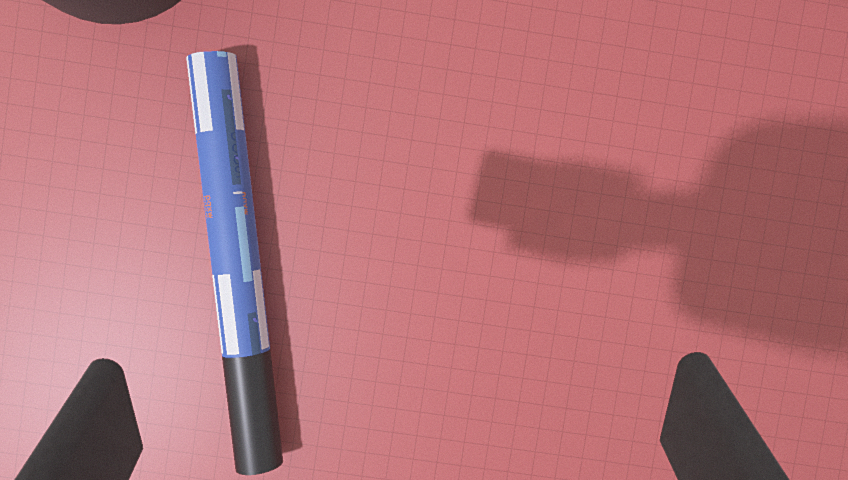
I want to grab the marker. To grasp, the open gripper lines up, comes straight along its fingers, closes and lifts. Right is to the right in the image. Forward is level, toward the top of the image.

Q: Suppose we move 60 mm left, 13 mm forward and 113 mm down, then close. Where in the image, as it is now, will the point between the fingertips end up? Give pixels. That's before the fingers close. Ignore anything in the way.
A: (227, 265)

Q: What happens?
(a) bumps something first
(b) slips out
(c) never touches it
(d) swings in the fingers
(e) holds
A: e

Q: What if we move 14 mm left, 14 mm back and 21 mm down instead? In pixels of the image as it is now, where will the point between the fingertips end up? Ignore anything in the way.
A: (334, 442)

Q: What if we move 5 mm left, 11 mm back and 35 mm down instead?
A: (383, 406)

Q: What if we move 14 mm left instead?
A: (323, 404)
